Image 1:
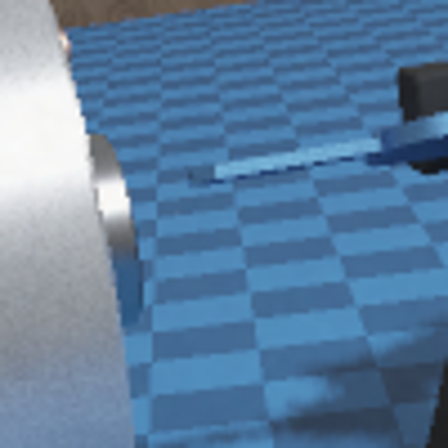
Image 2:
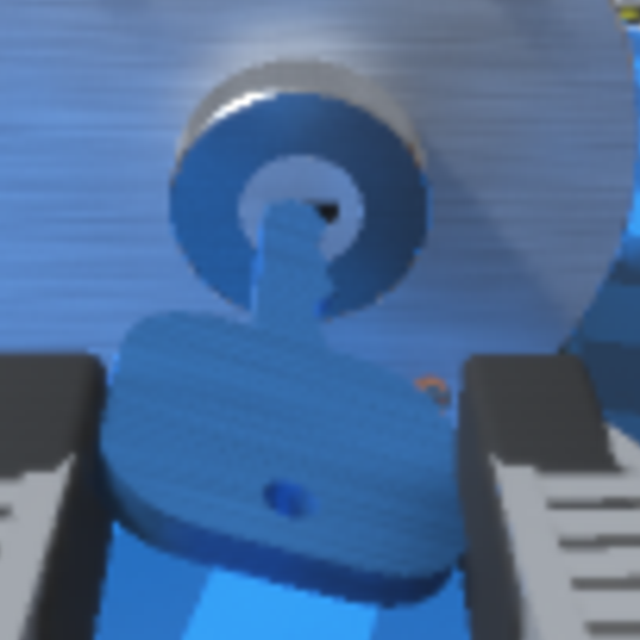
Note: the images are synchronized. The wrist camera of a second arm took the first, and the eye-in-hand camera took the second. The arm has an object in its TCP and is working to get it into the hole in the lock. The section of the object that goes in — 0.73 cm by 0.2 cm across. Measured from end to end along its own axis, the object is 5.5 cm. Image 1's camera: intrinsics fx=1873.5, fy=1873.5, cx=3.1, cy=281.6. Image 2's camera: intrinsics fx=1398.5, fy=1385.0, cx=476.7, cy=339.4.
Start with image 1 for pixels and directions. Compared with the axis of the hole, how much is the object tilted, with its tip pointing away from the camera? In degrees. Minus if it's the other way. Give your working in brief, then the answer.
Tip at (190, 179)
30 mm back along its center line: (392, 144)
If it were straight, that would be at (390, 143)
The difference has a component of 0.9 px closer to the camera
At about 2.09 px/mm, that's 0.9 / 2.09 = 0.4 mm
Its back end leans asin(0.4 / 30) = 1° that way, so its tip points farther from the camera
Answer: 1

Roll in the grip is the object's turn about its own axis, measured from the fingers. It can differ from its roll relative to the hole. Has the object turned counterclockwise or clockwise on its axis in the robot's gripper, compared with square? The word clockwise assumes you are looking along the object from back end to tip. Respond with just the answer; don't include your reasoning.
Clockwise

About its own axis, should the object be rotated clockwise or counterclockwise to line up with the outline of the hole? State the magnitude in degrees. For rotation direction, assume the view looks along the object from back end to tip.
Counterclockwise, 19°

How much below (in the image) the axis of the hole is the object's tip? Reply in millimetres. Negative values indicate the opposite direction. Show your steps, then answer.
Tip at (190, 179), hole at (119, 229)
Gap along the axis ≈ 11.2 mm
Pushed straight in, it lands at (114, 193)
Its miss has a component of 36.6 px up in the image
Scale that way ≈ 6.95 px/mm
Offset = 36.6 / 6.95 = 5.3 mm
Answer: -5.3

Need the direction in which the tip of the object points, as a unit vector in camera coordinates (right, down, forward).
[-0.98, 0.17, -0.07]

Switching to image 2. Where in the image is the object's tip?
(299, 210)

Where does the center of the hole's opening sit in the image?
(301, 212)

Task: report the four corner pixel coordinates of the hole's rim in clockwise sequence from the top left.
(265, 201), (337, 202), (337, 222), (265, 221)

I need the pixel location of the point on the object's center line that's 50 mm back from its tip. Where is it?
(283, 523)

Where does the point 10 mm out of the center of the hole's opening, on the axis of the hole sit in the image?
(301, 253)

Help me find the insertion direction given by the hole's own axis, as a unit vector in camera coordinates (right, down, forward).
[-0.10, -0.51, 0.85]

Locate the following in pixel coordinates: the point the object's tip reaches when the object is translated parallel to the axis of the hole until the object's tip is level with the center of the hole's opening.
(299, 165)
